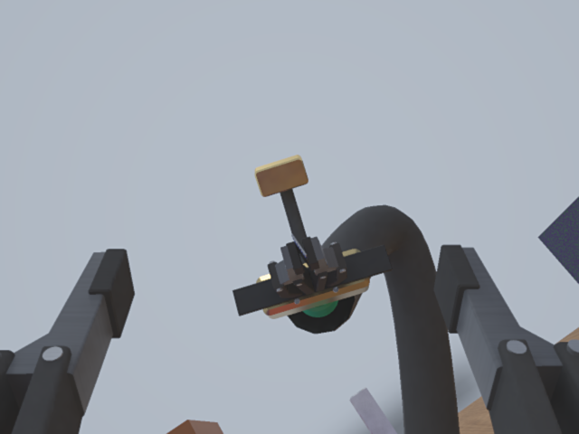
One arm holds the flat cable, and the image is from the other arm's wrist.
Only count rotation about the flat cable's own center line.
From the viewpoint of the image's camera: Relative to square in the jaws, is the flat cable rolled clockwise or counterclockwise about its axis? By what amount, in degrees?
Counterclockwise, 17°
